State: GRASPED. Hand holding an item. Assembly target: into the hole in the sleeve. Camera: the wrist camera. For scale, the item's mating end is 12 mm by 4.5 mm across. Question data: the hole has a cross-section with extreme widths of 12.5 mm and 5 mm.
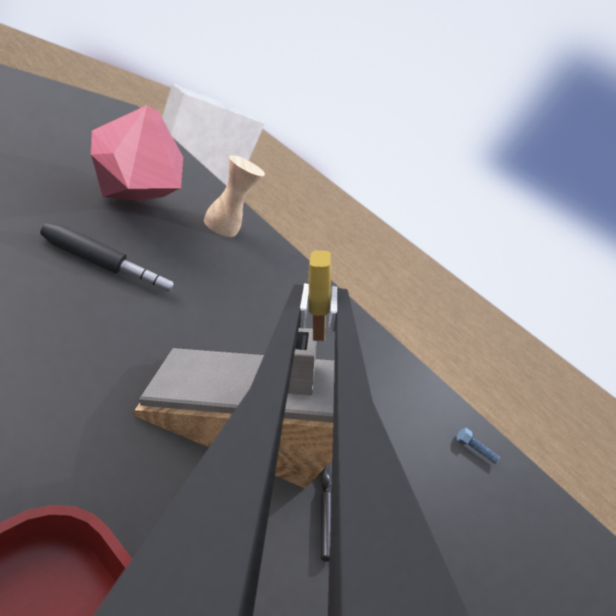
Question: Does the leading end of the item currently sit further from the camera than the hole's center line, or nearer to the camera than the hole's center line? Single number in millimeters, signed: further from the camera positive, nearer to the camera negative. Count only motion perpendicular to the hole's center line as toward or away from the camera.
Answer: -3.0
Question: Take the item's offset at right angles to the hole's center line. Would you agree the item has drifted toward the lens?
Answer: Yes
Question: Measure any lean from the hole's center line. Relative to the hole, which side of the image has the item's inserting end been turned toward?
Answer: Right
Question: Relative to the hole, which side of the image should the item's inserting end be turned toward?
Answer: Left
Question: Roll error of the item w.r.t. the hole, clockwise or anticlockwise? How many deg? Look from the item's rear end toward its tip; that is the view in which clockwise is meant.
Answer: 0 degrees
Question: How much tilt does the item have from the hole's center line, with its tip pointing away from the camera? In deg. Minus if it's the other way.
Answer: 0
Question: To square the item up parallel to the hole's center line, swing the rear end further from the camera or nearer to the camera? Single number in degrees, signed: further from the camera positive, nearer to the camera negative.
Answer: 0
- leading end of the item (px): (319, 332)
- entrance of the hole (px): (301, 340)
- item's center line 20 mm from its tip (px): (320, 285)
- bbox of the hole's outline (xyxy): [293, 331, 309, 350]
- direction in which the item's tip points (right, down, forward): [0.02, 0.87, 0.49]
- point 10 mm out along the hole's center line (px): (302, 319)
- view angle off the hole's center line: 55 degrees
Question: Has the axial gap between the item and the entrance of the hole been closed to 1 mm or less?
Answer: no
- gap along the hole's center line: 6.3 mm
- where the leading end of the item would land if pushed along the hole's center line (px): (318, 345)
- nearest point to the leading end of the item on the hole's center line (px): (302, 327)
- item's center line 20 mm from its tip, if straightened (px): (322, 285)
